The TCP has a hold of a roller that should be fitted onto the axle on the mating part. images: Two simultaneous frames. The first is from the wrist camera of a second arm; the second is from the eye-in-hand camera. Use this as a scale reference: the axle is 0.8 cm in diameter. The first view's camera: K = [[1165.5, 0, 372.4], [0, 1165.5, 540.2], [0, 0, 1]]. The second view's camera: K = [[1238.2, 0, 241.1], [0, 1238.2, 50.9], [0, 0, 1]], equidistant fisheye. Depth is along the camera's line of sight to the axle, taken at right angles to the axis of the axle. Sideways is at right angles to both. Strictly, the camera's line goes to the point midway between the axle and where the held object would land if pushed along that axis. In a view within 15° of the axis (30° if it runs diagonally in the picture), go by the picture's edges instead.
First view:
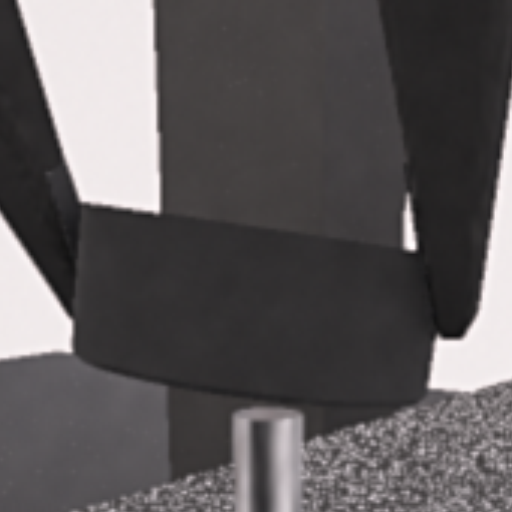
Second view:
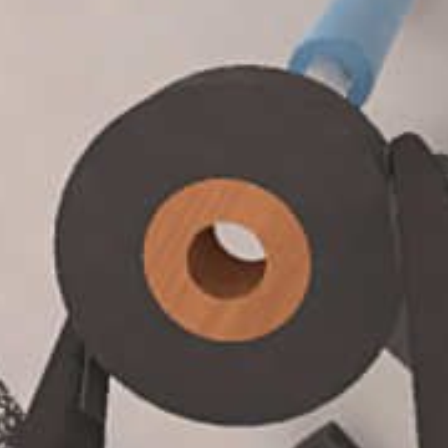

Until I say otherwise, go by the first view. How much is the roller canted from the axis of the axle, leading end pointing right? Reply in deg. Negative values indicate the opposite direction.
-8

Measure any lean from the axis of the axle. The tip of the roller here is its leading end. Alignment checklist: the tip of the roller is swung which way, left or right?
left

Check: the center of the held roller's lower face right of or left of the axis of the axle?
Left

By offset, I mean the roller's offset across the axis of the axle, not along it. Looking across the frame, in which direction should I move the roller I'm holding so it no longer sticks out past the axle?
To the right.

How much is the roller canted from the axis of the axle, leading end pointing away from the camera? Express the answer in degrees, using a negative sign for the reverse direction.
-1

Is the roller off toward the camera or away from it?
toward

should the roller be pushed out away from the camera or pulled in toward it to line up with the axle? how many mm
pushed out away from the camera, 0.9 mm

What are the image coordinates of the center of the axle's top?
[267, 414]

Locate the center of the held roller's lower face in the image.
[251, 375]

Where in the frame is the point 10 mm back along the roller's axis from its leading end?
[262, 287]

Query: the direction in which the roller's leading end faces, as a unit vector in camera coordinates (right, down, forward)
[-0.14, 0.96, 0.24]

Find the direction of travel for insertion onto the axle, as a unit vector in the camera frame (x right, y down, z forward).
[-0.01, 0.96, 0.28]

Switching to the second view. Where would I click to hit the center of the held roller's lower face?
[250, 225]

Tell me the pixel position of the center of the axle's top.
[259, 197]

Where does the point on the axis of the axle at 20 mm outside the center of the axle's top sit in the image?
[222, 259]

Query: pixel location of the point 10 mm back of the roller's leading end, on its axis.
[236, 246]

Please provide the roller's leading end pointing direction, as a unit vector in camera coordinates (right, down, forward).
[0.17, -0.11, 0.98]

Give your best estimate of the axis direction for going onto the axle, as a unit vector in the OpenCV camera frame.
[0.22, -0.24, 0.95]

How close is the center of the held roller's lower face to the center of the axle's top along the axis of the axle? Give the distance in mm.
4.6 mm

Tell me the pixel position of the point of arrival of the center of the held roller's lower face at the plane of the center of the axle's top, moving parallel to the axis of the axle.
[257, 211]

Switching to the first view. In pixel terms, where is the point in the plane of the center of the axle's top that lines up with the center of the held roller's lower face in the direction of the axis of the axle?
[252, 415]
